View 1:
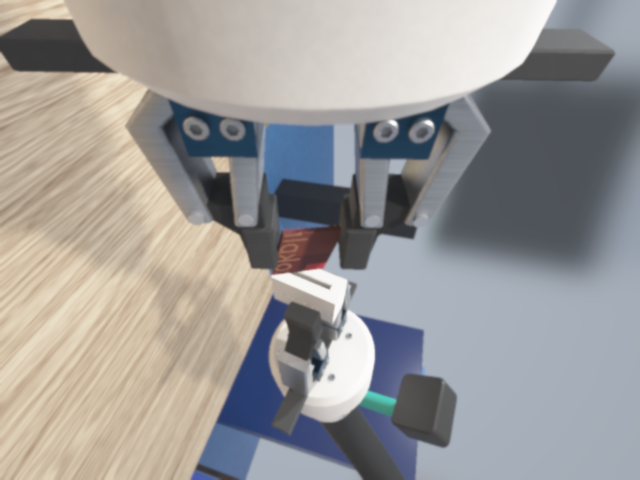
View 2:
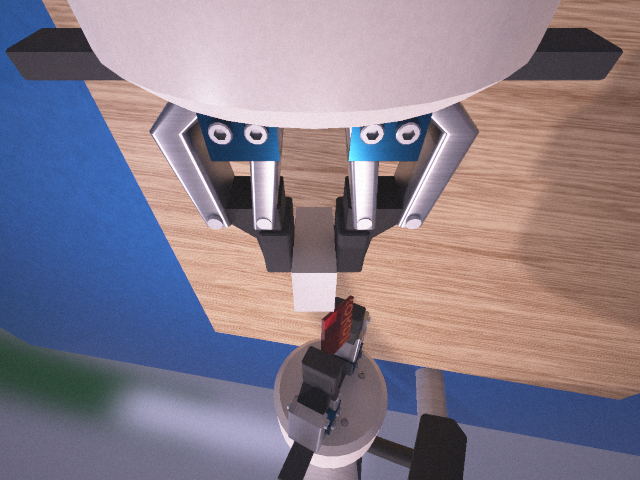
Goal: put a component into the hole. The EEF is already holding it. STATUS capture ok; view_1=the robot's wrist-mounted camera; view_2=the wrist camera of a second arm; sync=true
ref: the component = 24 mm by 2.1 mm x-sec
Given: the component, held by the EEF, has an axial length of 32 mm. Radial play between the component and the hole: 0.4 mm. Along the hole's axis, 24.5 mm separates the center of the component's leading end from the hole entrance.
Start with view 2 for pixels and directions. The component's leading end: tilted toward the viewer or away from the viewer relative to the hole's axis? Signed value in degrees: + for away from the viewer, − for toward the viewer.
+14

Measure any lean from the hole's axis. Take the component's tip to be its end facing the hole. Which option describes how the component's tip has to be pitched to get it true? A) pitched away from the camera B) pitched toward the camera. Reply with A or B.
B

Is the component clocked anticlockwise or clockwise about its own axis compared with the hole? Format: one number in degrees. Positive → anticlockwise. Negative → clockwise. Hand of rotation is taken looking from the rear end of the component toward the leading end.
+41

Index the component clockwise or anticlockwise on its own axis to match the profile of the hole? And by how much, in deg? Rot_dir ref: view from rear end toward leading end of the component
Clockwise, 41°

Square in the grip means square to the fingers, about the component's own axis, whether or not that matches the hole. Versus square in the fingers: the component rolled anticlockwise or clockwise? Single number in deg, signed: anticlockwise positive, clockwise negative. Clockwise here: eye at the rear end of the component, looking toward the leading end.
+15
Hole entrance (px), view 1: (309, 278)
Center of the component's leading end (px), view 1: (298, 270)
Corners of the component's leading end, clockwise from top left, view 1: (271, 271), (322, 265), (323, 269), (272, 275)
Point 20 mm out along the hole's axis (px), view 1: (309, 256)
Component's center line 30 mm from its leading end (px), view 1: (313, 232)
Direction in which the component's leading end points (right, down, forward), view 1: [-0.23, 0.52, 0.82]
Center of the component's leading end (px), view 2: (338, 307)
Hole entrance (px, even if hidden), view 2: (314, 275)
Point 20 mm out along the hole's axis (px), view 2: (314, 301)
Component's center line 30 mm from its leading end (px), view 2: (335, 347)
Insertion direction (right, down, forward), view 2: [0.00, -0.70, -0.71]
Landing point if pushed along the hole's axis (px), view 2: (341, 275)
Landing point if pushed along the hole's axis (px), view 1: (299, 296)

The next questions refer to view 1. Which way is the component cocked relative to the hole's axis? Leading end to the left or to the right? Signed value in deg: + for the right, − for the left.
-12

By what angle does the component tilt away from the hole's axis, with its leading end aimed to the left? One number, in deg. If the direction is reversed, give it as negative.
+12

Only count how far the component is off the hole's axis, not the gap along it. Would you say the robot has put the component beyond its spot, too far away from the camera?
No

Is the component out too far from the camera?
No
